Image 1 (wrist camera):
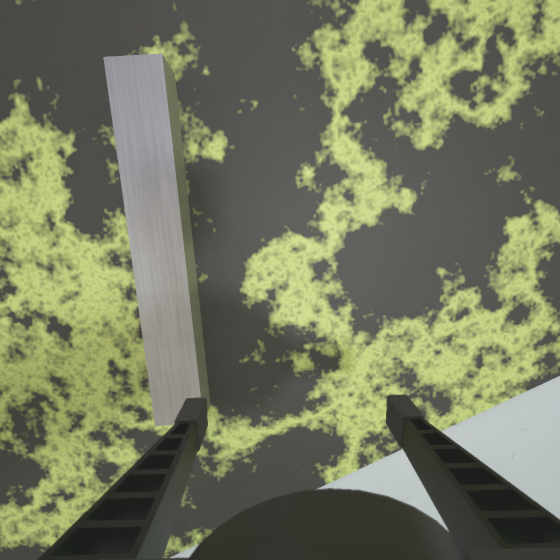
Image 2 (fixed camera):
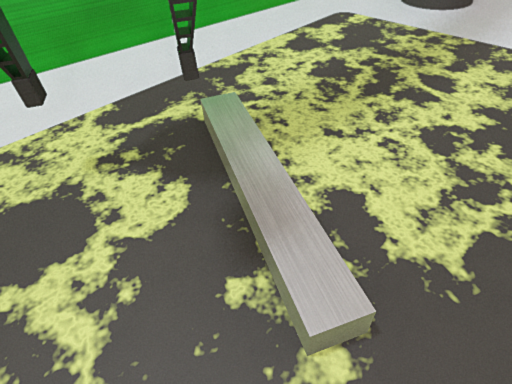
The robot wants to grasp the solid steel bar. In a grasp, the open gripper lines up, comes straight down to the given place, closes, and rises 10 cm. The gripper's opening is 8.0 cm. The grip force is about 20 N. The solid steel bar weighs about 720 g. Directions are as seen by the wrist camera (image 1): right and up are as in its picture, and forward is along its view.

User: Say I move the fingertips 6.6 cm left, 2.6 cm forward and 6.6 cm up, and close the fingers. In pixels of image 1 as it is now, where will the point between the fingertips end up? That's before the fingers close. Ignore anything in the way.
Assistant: [169, 266]

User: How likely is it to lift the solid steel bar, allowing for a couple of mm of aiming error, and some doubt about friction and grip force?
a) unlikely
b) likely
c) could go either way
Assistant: b

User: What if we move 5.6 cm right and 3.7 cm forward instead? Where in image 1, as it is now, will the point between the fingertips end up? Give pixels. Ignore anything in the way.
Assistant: [392, 382]

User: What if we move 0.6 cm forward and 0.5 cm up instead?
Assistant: [296, 394]
